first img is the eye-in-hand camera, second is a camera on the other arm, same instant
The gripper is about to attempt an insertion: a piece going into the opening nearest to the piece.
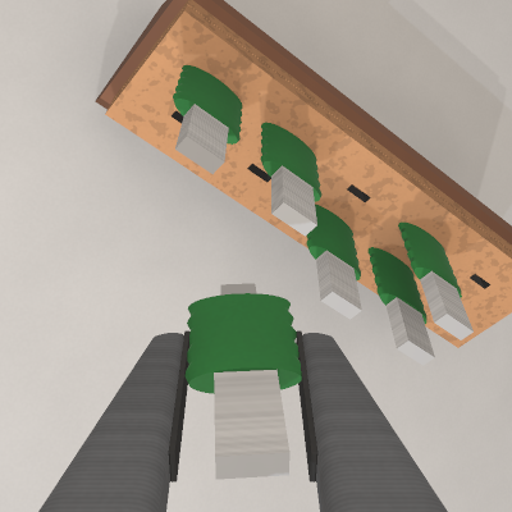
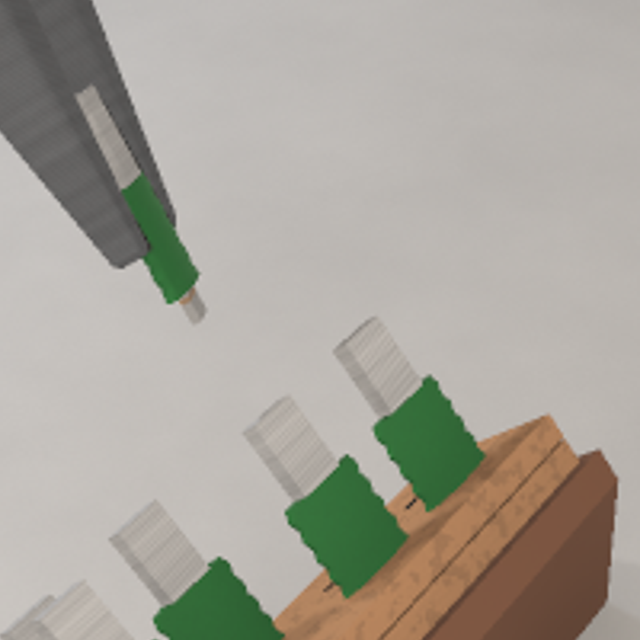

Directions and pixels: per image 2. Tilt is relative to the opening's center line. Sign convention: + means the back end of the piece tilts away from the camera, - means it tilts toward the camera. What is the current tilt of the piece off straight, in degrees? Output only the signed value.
-8

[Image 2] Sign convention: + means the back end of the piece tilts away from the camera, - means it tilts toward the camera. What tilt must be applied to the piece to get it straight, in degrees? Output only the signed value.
+8

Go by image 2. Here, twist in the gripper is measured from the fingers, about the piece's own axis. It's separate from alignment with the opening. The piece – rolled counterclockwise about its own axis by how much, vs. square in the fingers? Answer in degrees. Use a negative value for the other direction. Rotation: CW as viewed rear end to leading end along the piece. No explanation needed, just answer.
0

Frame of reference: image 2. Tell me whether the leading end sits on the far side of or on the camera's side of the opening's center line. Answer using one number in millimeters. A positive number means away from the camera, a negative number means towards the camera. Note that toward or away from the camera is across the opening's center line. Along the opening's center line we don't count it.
1.5

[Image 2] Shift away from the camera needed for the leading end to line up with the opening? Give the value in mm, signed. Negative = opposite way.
-1.5

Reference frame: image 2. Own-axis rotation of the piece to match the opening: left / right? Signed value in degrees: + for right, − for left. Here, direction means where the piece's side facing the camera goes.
-39

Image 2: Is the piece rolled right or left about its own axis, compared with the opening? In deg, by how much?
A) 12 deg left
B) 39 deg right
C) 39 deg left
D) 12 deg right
B

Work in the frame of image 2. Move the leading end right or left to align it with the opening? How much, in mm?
left, 6.9 mm
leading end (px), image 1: [237, 287]
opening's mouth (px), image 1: [259, 173]
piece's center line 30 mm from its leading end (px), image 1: [250, 437]
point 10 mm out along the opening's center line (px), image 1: [259, 197]
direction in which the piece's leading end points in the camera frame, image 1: [-0.06, -0.35, 0.94]
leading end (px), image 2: [200, 318]
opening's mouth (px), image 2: [337, 579]
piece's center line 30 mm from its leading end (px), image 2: [91, 123]
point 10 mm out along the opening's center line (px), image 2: [301, 530]
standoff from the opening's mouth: 44.7 mm
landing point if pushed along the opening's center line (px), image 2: [370, 552]
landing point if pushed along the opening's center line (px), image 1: [245, 151]
